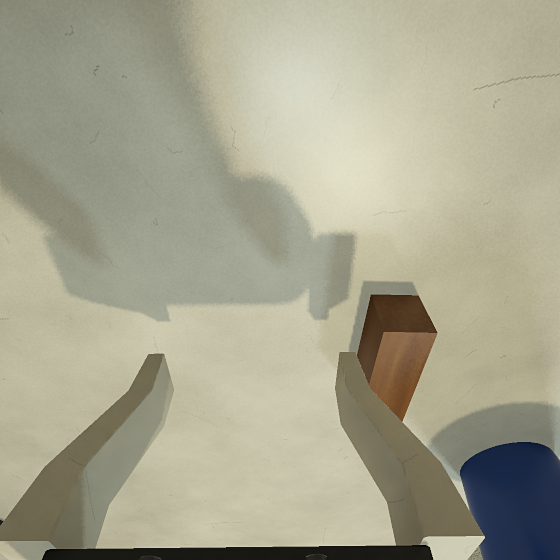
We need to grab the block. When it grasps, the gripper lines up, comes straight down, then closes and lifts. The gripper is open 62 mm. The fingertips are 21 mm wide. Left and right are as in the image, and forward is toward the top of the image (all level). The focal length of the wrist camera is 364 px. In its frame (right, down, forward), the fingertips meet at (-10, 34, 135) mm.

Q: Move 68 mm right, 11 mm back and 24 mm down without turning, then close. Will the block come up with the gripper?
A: Yes

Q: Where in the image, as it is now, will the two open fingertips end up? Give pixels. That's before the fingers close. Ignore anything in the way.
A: (340, 345) and (480, 344)

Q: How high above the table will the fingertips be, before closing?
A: 5 mm
